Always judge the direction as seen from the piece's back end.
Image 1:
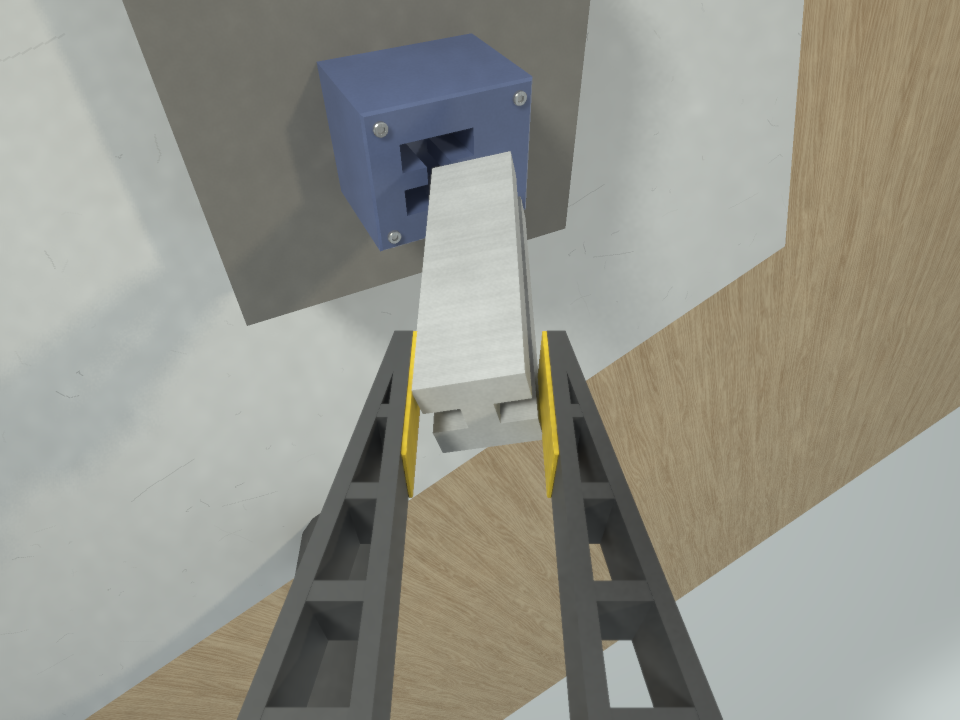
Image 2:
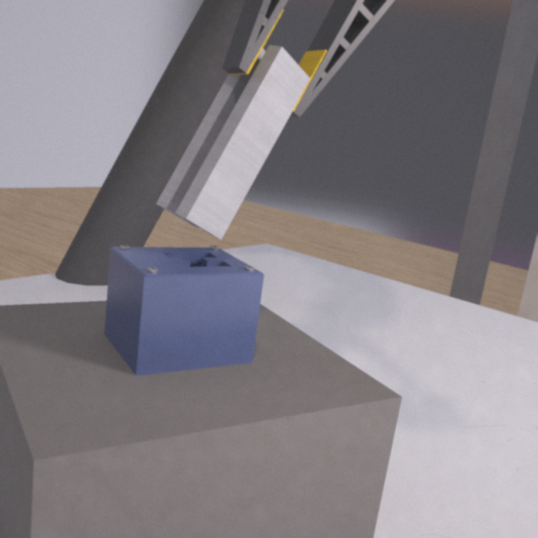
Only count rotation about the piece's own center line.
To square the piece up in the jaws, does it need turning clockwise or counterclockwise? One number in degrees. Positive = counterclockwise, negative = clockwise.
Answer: -14

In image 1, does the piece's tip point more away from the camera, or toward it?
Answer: away

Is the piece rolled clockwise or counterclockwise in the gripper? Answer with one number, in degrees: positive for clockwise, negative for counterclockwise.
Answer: -14
